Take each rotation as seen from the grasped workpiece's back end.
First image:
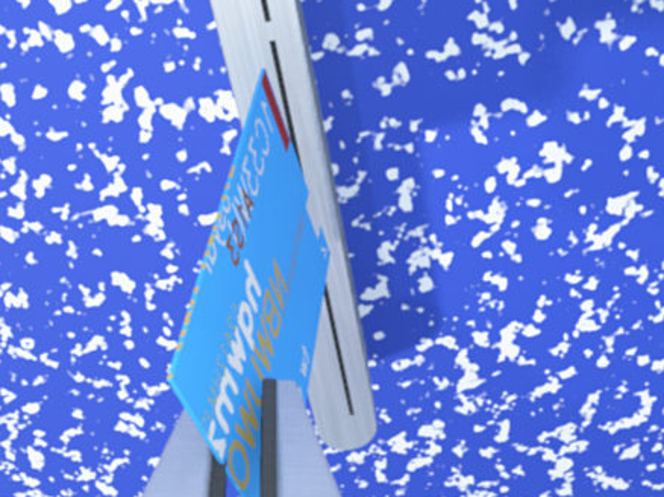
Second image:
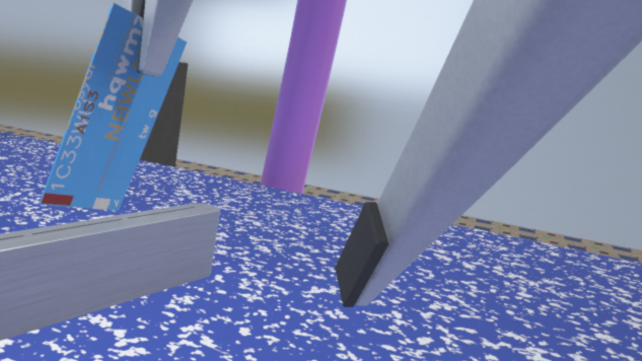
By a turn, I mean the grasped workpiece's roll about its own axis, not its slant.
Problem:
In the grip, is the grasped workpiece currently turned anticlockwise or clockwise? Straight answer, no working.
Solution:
anticlockwise

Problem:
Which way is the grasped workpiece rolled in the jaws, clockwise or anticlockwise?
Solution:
anticlockwise
